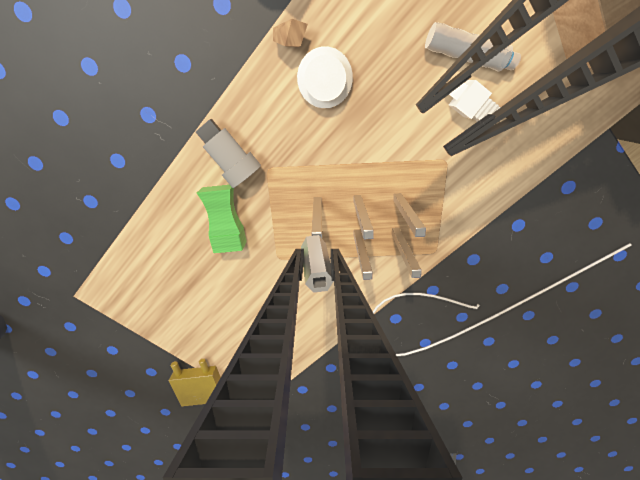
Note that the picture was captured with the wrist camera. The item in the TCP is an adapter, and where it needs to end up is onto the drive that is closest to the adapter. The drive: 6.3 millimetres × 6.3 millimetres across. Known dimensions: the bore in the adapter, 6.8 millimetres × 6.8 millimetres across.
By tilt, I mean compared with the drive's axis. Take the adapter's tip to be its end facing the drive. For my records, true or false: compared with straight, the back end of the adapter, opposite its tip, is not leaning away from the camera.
False
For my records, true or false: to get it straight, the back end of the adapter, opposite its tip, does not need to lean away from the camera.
True
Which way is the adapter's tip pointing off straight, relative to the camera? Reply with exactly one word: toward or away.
toward
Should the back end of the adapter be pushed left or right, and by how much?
Left, 6.4°
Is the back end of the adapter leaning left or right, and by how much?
Right, 6.4°
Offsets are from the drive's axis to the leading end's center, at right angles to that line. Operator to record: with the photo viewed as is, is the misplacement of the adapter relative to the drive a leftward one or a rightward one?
Leftward
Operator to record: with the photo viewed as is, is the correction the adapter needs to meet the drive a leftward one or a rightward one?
Rightward
